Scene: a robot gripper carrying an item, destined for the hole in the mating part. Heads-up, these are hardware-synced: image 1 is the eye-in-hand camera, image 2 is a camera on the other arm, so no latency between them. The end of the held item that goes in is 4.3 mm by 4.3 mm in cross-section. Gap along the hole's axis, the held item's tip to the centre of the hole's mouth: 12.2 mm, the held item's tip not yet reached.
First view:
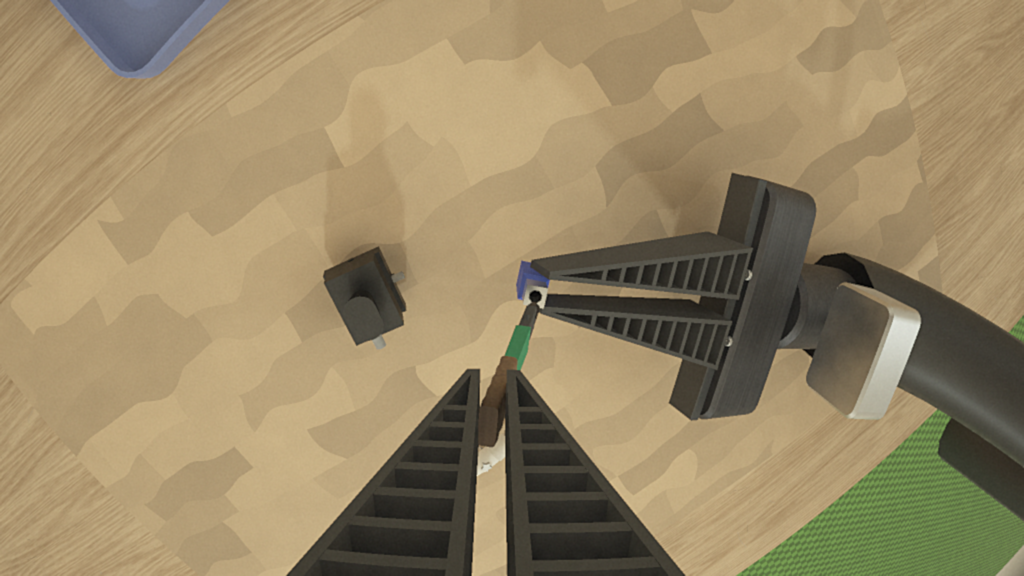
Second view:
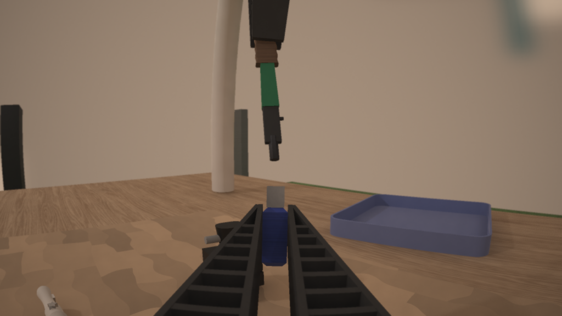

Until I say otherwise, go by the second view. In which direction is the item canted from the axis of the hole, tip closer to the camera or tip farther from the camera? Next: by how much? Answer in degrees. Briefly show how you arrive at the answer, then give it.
Tip at (274, 159)
50 mm back along its center line: (267, 68)
If it were straight, that would be at (277, 59)
The difference has a component of 7.0 px farther from the camera
At about 0.82 px/mm, that's 7.0 / 0.82 = 8.5 mm
Its tail end leans asin(8.5 / 50) = 10° that way, so its tip points closer to the camera
Answer: closer, 10°
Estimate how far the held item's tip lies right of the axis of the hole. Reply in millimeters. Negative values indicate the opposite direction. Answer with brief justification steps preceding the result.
Tip at (274, 159), hole at (275, 186)
Gap along the axis ≈ 12.2 mm
Pushed straight in, it lands at (274, 186)
Its miss has a component of 1.8 px left
Scale that way ≈ 2.22 px/mm
Offset = 1.8 / 2.22 = 0.8 mm
Answer: -0.8
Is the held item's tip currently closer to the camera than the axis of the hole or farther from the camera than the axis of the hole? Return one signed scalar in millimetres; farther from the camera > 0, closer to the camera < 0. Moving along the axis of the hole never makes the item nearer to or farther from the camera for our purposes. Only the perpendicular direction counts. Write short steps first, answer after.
The second view: tip at (274, 159), hole at (275, 186)
The first view: tip at (533, 307), hole at (535, 296)
Let g be the gap along the axis, d the offset away from the second view's camera, and s the offset to the right in the second view
s ≈ -0.8 mm
In the second view it looks 12.1 mm out along the axis: 1.0 g - 0.05 d = 12.1
In the first view it looks -1.4 mm across the axis (right is positive): -0.92 d + 0.38 s = -1.4
Solving: g = 12.2 mm, d = 1.2 mm
Answer: +1.2
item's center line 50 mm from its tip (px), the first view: (508, 373)
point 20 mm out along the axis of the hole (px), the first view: (538, 313)
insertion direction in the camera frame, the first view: [-0.02, -0.26, 0.97]
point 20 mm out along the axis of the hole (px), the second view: (276, 142)
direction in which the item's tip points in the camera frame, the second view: [0.08, 0.95, -0.30]
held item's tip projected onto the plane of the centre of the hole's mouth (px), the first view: (531, 298)
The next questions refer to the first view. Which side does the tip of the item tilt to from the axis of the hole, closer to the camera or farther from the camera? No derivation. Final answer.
closer
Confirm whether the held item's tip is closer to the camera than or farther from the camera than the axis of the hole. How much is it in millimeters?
farther, 0.3 mm
